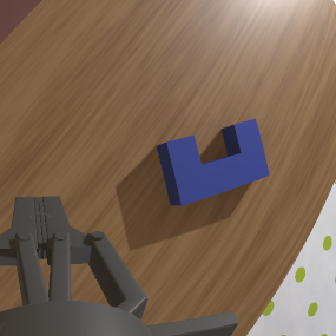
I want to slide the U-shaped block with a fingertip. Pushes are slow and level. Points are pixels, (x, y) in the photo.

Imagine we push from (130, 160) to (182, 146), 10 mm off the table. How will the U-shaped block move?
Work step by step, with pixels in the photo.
In the photo, it goes mostly right.
The center of mass is at (216, 165).
The push's line passes above the center of mass.
Pushing right, above the center of mass, turns it clockwise.
Answer: It slides, and turns clockwise by about 5° (seen from above).
